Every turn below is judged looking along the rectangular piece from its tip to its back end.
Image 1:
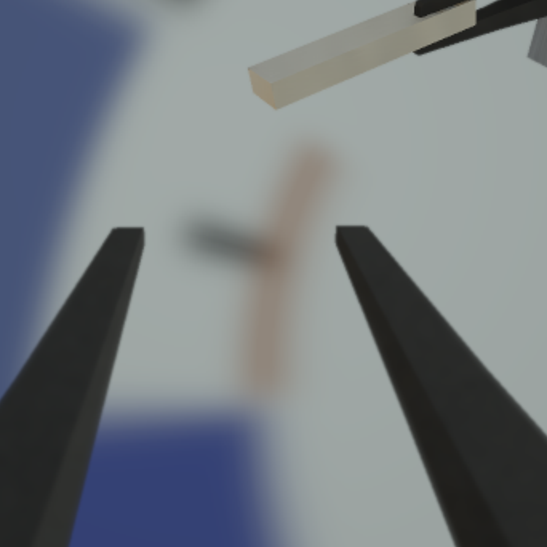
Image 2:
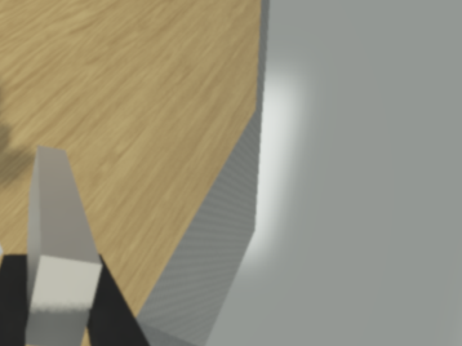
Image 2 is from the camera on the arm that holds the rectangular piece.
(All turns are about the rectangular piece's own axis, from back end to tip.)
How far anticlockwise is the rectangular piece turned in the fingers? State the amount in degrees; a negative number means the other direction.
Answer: 10
